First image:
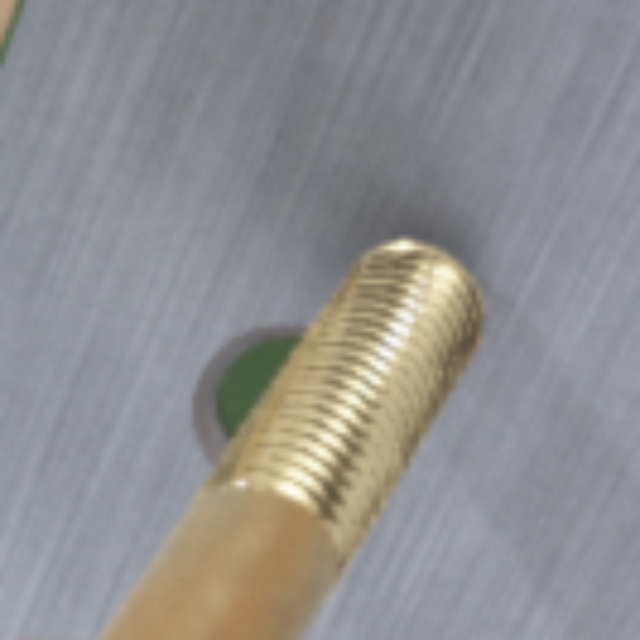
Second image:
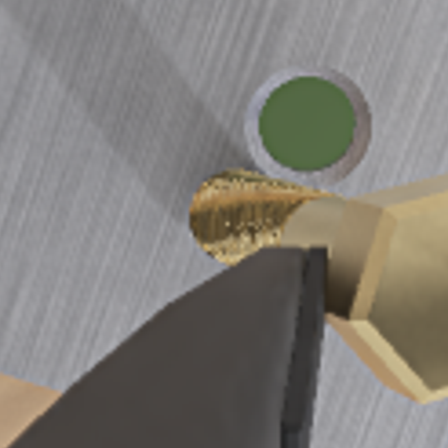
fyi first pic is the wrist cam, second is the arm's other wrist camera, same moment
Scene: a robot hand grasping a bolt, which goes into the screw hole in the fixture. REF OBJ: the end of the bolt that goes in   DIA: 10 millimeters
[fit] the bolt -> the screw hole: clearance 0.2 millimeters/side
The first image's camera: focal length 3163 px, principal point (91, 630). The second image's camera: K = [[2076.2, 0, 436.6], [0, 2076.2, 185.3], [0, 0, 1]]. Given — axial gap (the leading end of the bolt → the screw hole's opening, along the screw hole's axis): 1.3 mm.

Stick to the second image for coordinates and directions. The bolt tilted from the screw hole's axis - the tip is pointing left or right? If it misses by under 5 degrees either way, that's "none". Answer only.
Left
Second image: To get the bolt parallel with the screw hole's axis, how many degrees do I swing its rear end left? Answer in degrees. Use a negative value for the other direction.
+13.9
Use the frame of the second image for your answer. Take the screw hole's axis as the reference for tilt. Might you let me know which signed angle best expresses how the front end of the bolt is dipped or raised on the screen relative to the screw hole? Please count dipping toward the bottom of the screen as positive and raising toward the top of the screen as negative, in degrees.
+6.2°
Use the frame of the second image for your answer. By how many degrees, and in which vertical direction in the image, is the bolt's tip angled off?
6.2° down
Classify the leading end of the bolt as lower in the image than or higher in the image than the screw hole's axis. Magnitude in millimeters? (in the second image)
Lower, 9.0 mm
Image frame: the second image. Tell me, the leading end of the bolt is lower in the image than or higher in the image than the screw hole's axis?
Lower
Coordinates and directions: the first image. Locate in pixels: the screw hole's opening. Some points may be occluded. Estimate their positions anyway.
(289, 415)
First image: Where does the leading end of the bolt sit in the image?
(416, 306)
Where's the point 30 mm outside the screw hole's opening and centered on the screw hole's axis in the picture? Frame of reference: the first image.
(249, 620)
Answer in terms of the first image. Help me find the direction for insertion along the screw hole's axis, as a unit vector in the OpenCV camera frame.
[0.13, -0.47, 0.87]
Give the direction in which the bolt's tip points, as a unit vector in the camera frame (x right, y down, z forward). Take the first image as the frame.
[0.37, -0.53, 0.76]
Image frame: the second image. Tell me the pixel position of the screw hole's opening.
(308, 127)
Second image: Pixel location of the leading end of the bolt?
(232, 215)
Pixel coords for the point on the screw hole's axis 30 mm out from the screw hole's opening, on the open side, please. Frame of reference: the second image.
(333, 184)
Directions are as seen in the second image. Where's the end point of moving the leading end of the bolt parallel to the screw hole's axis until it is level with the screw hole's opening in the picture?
(232, 213)
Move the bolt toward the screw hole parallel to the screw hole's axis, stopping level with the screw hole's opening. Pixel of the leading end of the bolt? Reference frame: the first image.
(417, 298)
